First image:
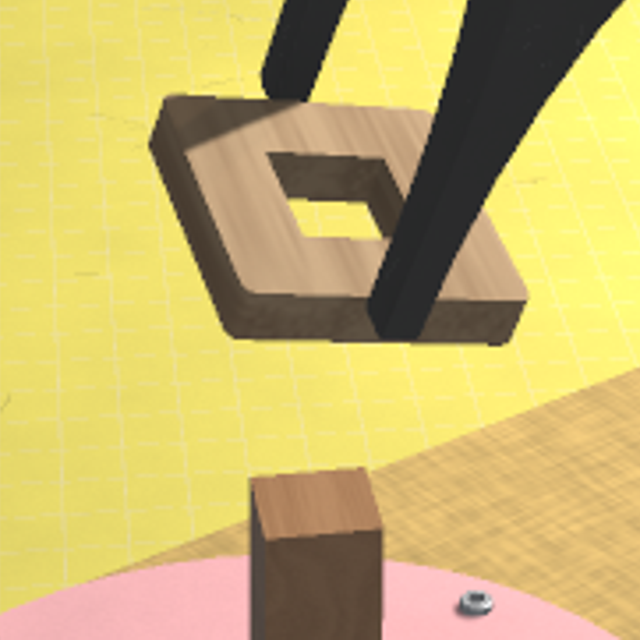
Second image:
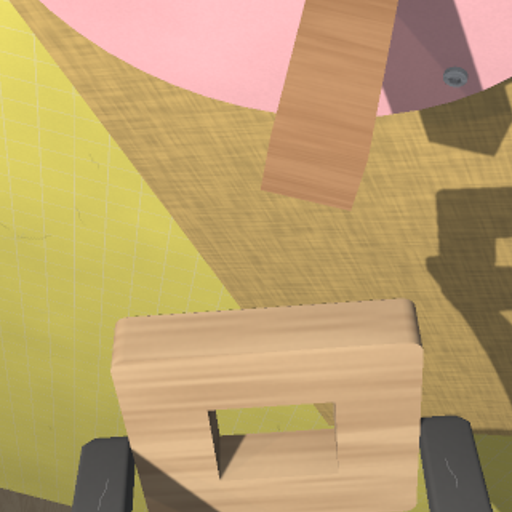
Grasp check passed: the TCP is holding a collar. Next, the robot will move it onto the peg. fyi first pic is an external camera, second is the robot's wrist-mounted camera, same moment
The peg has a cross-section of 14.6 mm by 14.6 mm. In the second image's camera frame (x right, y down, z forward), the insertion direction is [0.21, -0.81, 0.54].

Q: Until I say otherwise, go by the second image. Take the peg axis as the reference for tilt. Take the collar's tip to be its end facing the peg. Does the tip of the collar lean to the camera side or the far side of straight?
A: It leans to the far side, by 16°.
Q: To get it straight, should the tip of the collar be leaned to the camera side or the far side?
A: Lean it 16° to the camera side.
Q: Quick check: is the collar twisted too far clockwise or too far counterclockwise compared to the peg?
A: counterclockwise
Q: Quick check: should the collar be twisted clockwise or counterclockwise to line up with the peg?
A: clockwise
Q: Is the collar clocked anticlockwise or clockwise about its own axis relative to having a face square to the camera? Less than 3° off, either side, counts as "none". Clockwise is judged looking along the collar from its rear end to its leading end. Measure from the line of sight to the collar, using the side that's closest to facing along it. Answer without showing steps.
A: none
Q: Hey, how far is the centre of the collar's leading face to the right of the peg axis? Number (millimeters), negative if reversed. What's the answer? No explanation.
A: 1.4
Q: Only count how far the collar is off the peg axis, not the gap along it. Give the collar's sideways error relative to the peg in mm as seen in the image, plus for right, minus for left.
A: +1.4 mm
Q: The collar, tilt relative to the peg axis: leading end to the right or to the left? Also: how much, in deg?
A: left, 12°
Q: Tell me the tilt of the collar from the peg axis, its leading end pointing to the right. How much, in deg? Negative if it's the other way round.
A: -12
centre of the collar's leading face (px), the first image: (326, 242)
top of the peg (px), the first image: (316, 502)
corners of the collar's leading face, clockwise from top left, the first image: (143, 139), (414, 154), (514, 347), (226, 341)
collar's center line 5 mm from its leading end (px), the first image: (339, 209)
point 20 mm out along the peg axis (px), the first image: (317, 358)
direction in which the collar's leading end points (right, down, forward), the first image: [-0.34, 0.84, 0.42]
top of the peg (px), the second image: (312, 175)
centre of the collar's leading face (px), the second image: (273, 397)
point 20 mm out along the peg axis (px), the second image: (286, 290)
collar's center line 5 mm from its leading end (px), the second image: (274, 429)
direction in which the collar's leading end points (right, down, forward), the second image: [-0.02, -0.67, 0.74]
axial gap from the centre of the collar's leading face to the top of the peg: 36.3 mm
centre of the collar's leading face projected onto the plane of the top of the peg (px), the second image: (321, 175)
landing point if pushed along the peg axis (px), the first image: (323, 507)
